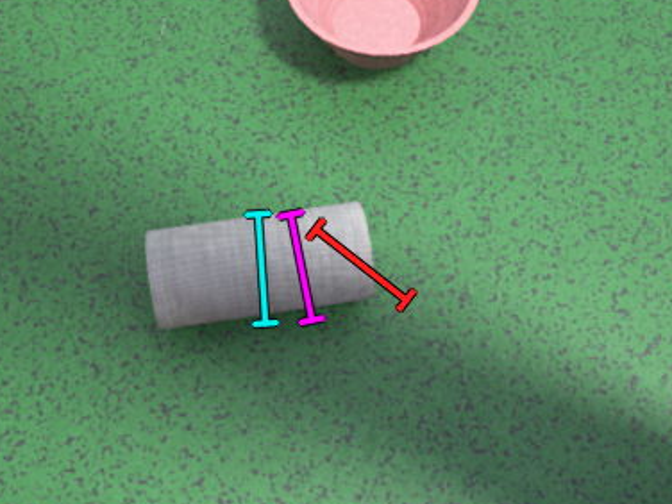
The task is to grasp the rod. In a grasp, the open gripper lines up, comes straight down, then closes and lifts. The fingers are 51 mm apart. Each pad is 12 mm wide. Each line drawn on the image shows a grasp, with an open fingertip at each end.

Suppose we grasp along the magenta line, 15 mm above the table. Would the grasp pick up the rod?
Yes.
